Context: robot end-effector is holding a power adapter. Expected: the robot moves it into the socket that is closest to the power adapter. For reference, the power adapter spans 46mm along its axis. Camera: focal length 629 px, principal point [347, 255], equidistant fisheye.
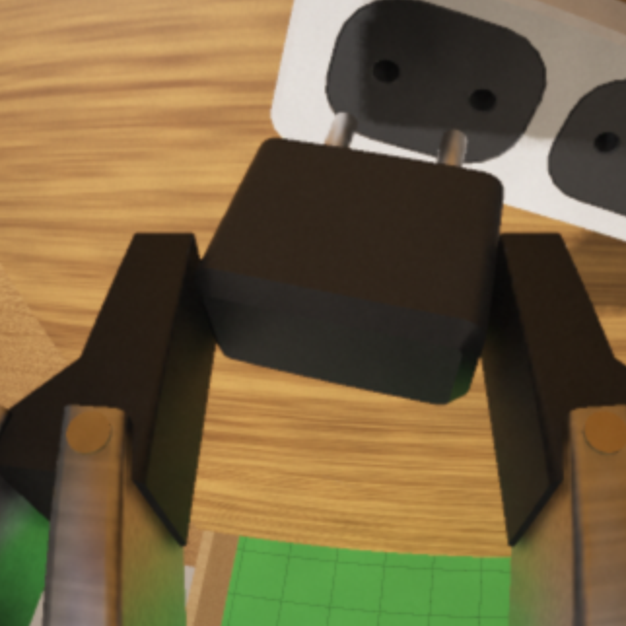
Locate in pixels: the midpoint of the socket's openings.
[434, 86]
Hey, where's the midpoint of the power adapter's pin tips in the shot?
[400, 128]
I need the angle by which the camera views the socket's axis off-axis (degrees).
31.5°
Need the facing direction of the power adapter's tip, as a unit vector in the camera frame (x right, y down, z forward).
[0.25, -0.75, 0.61]
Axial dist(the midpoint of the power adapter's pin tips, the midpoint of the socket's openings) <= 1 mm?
No
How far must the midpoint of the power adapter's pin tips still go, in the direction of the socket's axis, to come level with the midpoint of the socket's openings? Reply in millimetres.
12.5 mm
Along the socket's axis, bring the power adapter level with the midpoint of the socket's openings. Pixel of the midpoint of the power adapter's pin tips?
[404, 90]
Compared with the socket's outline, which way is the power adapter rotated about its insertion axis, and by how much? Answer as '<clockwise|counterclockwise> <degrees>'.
counterclockwise 13.7
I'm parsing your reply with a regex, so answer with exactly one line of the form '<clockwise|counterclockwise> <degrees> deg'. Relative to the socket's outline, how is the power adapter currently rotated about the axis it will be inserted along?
counterclockwise 13.7 deg
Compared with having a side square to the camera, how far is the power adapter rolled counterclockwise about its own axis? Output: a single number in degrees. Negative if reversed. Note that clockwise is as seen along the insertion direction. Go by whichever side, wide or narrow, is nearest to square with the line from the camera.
10.6
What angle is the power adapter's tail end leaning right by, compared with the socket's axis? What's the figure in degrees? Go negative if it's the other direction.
-7.5
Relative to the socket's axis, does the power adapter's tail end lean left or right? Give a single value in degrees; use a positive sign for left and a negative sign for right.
7.5
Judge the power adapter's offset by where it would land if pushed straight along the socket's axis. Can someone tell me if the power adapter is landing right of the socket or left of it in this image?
It's landing left of it.
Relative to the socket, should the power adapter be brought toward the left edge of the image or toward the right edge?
It should be brought toward the right edge.
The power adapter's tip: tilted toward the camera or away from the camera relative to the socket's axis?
Toward
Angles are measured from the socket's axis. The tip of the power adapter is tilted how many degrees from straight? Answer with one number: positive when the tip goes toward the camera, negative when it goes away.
+3.7°
